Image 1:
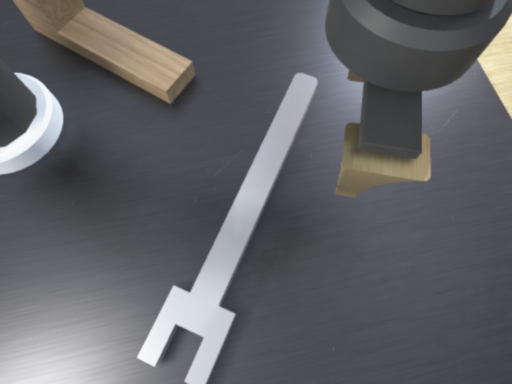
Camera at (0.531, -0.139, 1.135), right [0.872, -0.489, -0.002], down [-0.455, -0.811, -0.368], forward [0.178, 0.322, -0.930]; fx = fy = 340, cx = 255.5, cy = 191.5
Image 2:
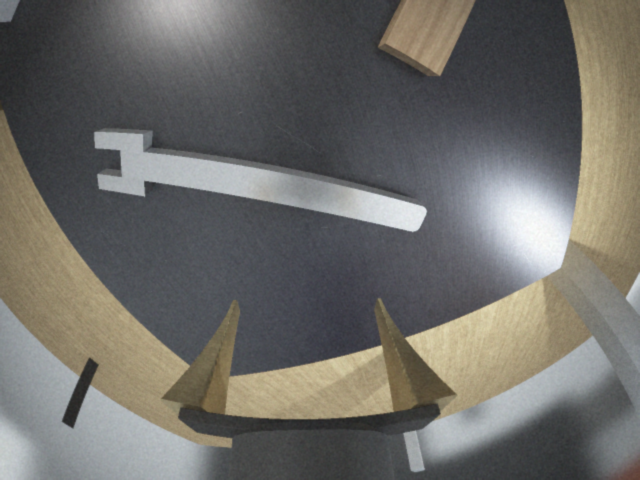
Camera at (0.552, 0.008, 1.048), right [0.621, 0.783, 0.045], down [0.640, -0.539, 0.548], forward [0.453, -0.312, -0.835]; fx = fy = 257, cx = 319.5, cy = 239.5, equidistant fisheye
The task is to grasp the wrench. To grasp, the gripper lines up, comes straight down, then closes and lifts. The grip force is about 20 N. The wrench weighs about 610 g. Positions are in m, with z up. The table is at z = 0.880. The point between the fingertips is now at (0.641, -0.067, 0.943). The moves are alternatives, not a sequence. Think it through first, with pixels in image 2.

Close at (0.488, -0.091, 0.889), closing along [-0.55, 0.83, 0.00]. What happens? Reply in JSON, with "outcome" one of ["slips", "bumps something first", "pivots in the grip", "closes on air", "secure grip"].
Open fingertips: (137, 185) and (147, 70)
Their height above the table: 0.009 m
Way in: a finger hits the wrench at (130, 188).
Answer: {"outcome": "bumps something first"}

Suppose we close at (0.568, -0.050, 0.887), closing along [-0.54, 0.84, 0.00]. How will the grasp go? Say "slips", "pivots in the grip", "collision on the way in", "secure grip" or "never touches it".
Open fingertips: (242, 222) and (270, 105)
Their height above the table: 0.007 m
Way in: clear.
The fingers overlap it by 0.006 m from their tips.
Width at the pads: 0.022 m
Once gripped, the pads press on it about 5° from head-on.
Weight: about 610 g
Center of mass: (231, 176), 0.014 m horizontally from the middle of where it's gripped
The pads can hold that.
Answer: secure grip

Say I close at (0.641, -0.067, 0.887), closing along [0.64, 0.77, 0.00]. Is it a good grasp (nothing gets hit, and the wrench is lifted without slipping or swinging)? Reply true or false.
Open fingertips: (252, 252) and (360, 251)
Their height above the table: 0.007 m
Way in: clear.
Between the pads: nothing. They close 0.025 m to the side of it.
Answer: false

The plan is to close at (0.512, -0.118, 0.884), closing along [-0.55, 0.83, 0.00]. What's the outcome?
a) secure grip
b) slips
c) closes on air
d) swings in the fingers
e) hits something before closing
Open fingertips: (146, 223) and (149, 121)
Their height above the table: 0.004 m
Way in: clear.
The fingers overlap it by 0.009 m from their tips.
Width at the pads: 0.047 m
Once gripped, the pads press on it head-on.
Weight: about 610 g
Center of mass: (231, 176), 0.070 m horizontally from the middle of where it's gripped
That's more twist than the pads can resist.
Answer: d

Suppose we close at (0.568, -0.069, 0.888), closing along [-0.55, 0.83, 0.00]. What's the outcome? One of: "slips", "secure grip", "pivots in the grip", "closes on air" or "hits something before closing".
Open fingertips: (226, 238) and (247, 126)
Their height above the table: 0.008 m
Way in: clear.
The fingers overlap it by 0.005 m from their tips.
Width at the pads: 0.021 m
Once gripped, the pads press on it head-on.
Weight: about 610 g
Center of mass: (231, 176), 0.004 m horizontally from the middle of where it's gripped
The pads can hold that.
Answer: secure grip
